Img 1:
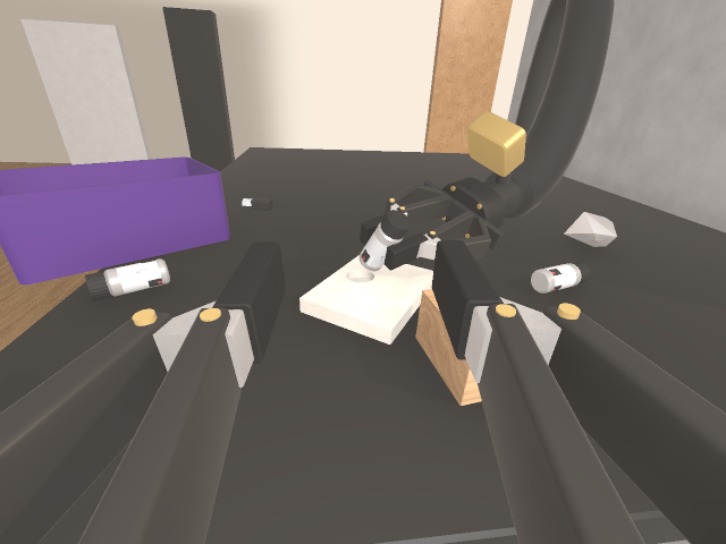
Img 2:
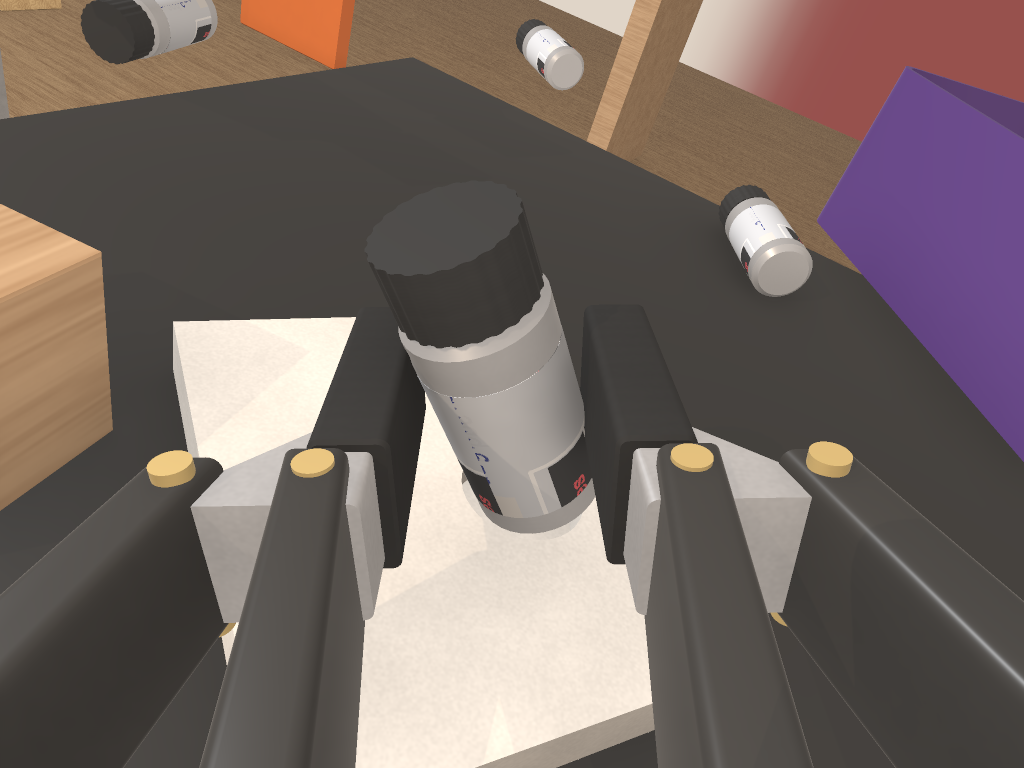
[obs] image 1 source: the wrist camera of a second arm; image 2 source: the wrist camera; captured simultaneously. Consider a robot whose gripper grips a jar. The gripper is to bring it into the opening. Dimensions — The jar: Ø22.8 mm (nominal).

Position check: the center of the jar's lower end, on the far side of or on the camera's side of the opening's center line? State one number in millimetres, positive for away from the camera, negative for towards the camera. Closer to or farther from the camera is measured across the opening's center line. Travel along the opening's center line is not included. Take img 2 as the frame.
-9
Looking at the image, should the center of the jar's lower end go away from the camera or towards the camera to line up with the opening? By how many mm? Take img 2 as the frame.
away, 9 mm
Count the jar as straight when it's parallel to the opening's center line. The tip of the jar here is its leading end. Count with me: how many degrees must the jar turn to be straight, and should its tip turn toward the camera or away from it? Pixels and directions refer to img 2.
15.6 degrees, toward the camera.
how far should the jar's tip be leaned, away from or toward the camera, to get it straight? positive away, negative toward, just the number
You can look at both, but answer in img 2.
-15.6°
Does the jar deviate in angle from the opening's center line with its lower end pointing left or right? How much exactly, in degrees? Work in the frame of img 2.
right, 27.2°
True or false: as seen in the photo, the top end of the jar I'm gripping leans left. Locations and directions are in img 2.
True
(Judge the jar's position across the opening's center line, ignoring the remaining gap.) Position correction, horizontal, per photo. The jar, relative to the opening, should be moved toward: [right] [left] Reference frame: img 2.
Left
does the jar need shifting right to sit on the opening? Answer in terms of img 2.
no
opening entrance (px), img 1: [360, 275]
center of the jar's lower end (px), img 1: [369, 262]
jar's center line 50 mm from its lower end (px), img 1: [395, 225]
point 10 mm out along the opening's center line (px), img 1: [360, 266]
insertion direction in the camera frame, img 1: [-0.04, 0.88, 0.47]
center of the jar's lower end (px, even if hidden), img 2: [541, 486]
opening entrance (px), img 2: [523, 489]
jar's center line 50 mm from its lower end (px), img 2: [457, 263]
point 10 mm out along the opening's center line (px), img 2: [537, 454]
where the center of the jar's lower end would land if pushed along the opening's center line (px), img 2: [523, 526]
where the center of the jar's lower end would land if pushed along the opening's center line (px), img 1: [368, 273]
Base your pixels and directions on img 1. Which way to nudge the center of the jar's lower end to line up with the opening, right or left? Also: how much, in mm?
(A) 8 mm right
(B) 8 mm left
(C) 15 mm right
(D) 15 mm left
B
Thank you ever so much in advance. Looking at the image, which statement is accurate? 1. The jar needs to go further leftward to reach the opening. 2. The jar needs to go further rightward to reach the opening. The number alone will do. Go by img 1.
1
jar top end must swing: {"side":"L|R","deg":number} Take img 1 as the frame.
{"side":"L","deg":22.5}
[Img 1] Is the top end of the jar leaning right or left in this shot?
Right.
